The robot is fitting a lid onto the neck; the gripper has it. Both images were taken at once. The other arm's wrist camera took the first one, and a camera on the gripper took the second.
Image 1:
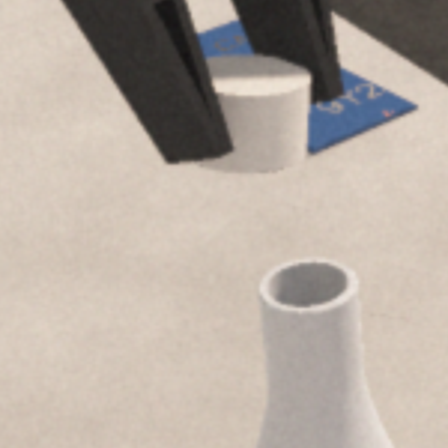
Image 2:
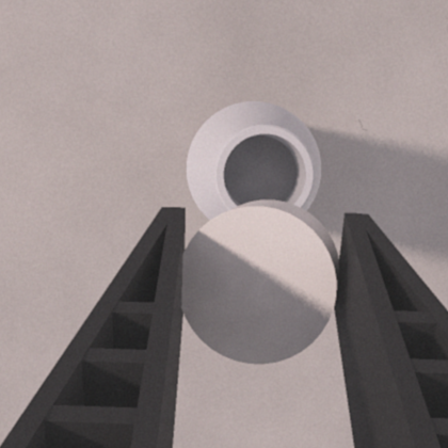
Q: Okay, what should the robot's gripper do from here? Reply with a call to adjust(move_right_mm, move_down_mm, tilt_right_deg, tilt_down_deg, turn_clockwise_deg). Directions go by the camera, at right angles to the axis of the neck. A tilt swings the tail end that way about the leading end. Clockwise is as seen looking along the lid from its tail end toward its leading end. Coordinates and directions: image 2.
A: adjust(0.4, -11.5, 10, 0, 0)
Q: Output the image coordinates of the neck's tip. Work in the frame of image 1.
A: [307, 284]
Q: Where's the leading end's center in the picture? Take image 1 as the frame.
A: [244, 151]
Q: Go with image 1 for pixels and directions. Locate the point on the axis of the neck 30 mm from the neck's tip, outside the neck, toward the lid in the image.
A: [292, 102]
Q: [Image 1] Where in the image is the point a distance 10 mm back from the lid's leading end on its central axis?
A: [246, 86]
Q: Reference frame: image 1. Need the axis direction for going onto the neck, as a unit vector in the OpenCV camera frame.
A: [0.01, 0.91, 0.42]
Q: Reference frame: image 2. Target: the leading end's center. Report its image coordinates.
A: [268, 271]
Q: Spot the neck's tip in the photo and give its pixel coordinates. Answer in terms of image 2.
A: [264, 175]
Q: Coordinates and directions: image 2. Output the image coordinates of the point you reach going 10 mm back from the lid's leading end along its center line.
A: [257, 283]
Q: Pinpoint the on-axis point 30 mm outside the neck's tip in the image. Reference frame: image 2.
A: [278, 182]
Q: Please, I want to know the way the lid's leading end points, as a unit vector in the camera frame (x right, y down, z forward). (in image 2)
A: [0.18, -0.13, 0.98]
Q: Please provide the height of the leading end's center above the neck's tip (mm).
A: 18.3
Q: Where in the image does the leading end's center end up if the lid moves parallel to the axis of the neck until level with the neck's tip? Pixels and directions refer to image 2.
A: [261, 254]
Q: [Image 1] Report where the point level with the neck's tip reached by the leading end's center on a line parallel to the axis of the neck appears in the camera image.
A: [254, 257]
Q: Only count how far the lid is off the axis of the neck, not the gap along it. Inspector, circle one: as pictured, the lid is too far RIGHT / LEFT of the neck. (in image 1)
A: Left
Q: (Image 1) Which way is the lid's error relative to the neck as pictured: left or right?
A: Left
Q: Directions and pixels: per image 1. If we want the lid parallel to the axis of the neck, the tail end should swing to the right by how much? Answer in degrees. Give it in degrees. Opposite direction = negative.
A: -7.0
